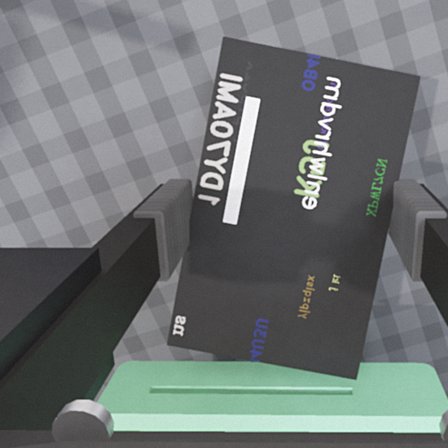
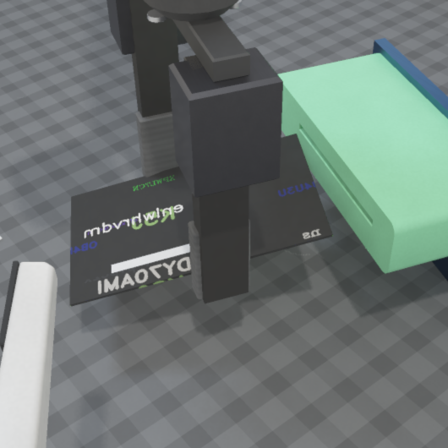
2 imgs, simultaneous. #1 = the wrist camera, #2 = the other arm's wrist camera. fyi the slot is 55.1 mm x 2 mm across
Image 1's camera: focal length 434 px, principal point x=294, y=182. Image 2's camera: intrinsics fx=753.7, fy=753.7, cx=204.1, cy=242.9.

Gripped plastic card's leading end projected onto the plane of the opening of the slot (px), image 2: x=328, y=177
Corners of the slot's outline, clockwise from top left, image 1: x=153, y=386, x=350, y=388, x=351, y=394, x=150, y=392

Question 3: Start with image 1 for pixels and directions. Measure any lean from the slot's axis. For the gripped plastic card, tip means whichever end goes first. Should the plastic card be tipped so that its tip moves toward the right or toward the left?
Its tip should move toward the right.
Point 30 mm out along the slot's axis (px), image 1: x=247, y=292
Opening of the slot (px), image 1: x=250, y=390
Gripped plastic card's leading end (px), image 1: x=262, y=362
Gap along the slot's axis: 5 mm
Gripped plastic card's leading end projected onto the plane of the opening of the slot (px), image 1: x=262, y=378
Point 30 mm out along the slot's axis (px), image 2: x=247, y=191
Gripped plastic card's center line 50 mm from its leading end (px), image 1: x=296, y=187
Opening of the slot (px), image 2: x=332, y=170

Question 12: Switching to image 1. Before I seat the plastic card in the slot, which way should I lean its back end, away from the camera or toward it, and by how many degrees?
Toward the camera, by 10.8 degrees.

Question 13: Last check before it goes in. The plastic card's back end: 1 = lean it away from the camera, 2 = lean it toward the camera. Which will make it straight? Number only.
2

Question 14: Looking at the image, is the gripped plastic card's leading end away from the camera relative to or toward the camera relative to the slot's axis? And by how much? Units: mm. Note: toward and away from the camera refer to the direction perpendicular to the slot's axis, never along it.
Away, 4 mm

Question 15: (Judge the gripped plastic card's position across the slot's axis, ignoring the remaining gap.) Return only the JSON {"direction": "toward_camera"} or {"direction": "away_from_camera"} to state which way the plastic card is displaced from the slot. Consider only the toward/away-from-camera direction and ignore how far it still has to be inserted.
{"direction": "away_from_camera"}
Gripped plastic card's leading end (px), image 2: x=313, y=180
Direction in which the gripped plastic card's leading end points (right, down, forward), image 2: [0.96, -0.26, -0.09]
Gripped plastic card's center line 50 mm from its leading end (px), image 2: x=170, y=220

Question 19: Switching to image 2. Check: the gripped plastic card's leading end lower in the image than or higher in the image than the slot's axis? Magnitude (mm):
Lower, 2 mm
